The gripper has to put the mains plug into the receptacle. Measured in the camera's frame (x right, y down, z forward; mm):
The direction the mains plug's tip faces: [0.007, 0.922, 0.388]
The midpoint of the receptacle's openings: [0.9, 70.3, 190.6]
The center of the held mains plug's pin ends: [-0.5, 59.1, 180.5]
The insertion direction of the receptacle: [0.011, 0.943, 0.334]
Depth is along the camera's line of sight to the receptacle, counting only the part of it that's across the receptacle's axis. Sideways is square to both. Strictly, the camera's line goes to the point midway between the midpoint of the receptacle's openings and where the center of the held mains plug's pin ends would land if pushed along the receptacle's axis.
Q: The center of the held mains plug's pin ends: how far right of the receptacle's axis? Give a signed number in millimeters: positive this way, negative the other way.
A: -1.3
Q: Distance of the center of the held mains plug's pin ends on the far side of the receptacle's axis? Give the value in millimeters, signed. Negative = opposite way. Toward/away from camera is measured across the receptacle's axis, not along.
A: -5.7
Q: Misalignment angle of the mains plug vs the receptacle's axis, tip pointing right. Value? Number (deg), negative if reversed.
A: 0
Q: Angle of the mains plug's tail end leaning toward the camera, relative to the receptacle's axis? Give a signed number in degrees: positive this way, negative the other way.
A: 3
